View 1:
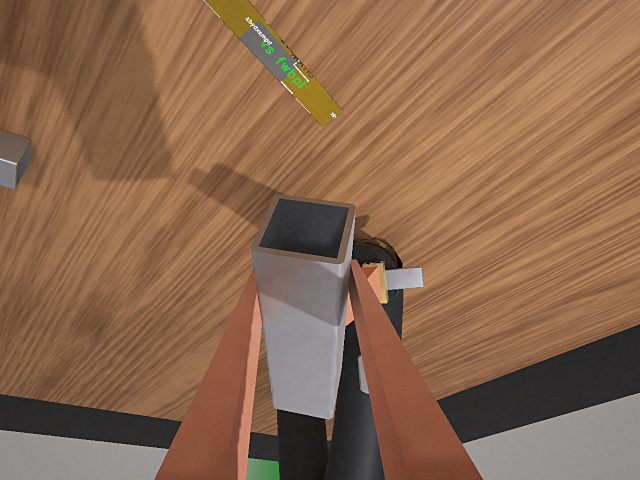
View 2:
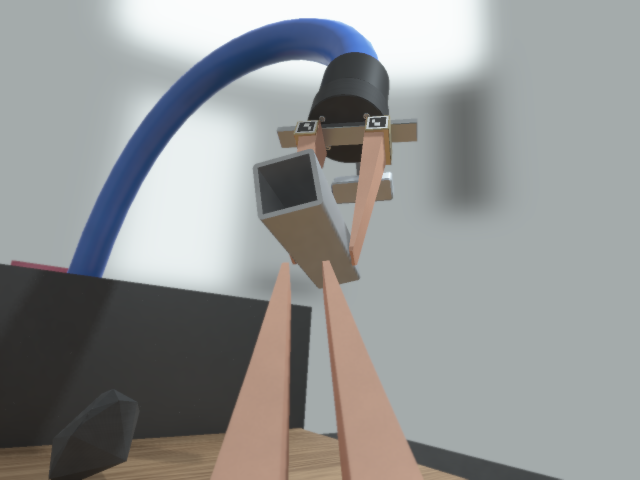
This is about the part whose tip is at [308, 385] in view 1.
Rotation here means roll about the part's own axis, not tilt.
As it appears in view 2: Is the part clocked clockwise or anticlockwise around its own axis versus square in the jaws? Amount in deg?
Anticlockwise, 15°
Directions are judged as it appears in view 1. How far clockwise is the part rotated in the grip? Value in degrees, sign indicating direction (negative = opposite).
15
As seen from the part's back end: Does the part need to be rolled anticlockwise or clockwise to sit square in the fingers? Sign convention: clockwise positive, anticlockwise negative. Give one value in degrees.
-15
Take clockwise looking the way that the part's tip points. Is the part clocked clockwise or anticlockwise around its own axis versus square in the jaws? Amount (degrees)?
Clockwise, 15°
